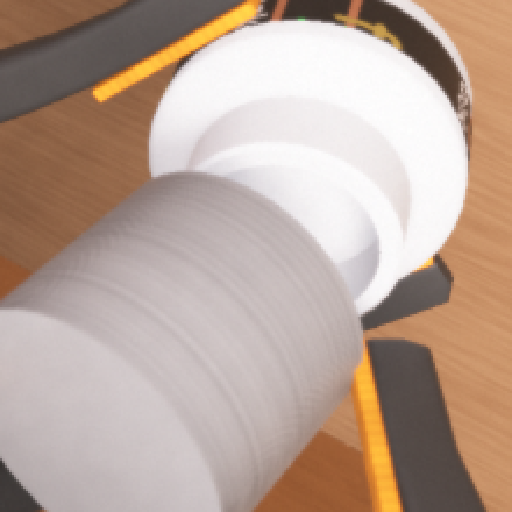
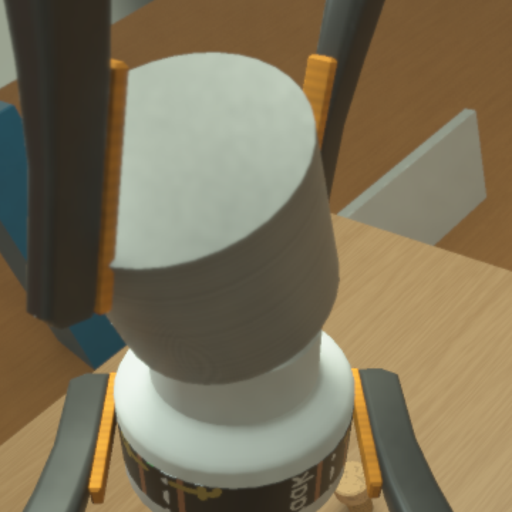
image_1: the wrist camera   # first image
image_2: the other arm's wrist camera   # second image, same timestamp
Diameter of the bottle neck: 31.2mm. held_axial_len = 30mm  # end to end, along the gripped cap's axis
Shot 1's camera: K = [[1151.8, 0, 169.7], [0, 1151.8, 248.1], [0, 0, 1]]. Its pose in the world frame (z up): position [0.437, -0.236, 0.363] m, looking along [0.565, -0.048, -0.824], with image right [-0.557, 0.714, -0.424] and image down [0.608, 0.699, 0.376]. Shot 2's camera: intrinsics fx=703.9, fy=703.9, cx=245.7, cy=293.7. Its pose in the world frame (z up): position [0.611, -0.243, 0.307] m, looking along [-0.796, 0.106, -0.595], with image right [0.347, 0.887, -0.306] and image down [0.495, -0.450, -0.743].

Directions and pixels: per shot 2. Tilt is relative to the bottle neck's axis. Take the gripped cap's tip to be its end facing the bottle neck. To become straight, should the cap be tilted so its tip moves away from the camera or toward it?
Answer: It should be tilted so its tip moves toward the camera.

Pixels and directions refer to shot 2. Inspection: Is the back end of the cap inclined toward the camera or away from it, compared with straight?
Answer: The back end is inclined 18° toward the camera.

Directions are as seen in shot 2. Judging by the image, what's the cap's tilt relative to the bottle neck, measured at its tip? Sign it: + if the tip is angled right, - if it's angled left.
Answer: 12°

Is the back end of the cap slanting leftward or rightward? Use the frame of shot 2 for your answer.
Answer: It slants leftward.

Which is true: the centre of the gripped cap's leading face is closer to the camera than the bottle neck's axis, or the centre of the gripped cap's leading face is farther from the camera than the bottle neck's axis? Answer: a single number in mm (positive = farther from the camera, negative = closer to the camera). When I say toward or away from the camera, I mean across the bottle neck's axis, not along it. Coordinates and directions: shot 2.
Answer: -4

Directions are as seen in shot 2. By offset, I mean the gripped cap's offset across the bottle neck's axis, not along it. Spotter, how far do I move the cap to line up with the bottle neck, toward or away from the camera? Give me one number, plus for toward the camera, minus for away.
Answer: -4 mm

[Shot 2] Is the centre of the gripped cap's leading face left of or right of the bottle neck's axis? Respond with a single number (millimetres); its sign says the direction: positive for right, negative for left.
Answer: -1
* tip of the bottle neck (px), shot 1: (282, 245)
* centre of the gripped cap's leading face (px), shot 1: (235, 297)
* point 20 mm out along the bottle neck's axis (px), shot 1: (253, 349)
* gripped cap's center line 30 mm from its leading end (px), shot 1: (84, 447)
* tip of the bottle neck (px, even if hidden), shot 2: (233, 312)
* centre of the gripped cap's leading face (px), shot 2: (224, 282)
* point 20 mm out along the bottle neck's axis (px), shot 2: (232, 213)
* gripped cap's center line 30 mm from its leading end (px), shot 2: (170, 149)
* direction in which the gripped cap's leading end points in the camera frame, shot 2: [0.21, 0.55, 0.81]
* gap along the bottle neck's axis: 10 mm
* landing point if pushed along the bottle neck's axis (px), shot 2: (226, 328)
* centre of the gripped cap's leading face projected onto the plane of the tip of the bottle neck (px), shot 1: (250, 249)

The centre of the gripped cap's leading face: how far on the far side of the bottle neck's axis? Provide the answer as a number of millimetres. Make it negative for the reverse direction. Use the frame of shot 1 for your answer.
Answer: 2
